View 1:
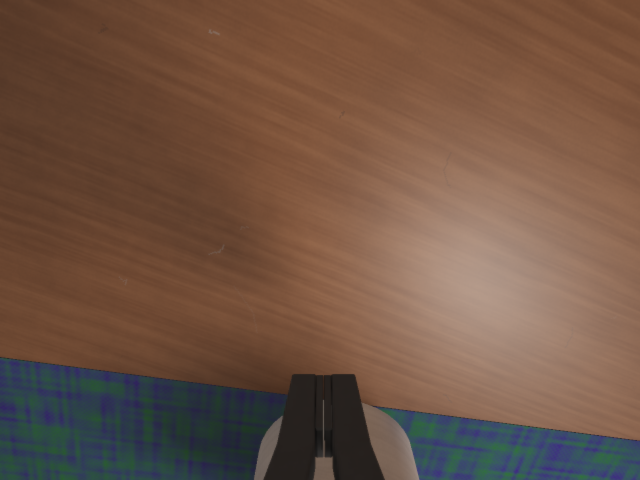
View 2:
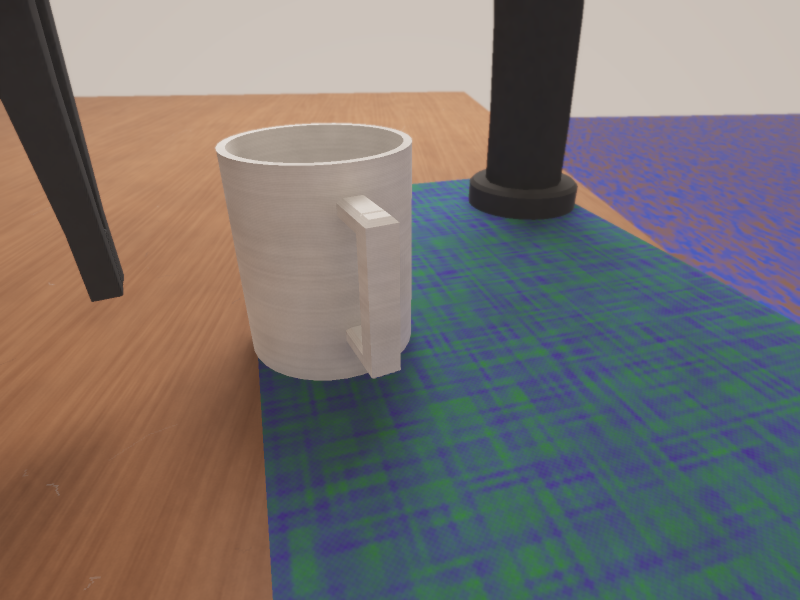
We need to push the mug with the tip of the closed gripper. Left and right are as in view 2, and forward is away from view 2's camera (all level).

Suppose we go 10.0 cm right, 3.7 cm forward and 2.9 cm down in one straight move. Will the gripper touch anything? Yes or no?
Yes
